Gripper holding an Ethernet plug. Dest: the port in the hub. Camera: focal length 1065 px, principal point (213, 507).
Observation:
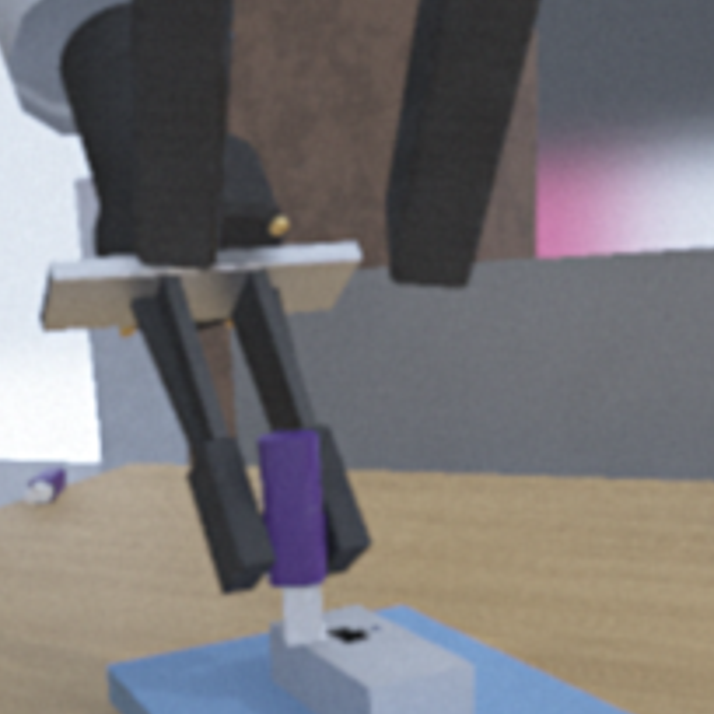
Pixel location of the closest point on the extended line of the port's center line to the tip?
(346, 631)
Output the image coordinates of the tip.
(301, 638)
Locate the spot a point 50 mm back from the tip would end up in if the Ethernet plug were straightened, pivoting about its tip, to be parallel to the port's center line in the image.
(290, 440)
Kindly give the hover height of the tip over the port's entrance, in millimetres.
1 mm
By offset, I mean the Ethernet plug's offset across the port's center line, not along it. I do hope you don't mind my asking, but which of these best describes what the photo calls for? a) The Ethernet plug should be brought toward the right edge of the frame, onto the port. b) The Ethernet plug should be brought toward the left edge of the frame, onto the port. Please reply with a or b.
a
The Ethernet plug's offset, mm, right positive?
-11 mm
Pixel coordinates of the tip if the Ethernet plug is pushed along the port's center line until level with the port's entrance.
(301, 641)
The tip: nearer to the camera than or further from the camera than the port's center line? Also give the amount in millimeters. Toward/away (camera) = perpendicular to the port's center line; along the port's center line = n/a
Can't tell exactly from this view: probably between 7 mm nearer and 4 mm further. I'd look again from closer, or from another side.
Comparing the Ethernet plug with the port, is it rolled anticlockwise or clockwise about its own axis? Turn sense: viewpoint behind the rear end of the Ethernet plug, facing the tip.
clockwise
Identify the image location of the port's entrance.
(346, 635)
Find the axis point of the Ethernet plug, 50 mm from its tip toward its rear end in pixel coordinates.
(287, 439)
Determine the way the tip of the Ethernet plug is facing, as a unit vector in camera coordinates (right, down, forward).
[0.08, 0.98, 0.18]
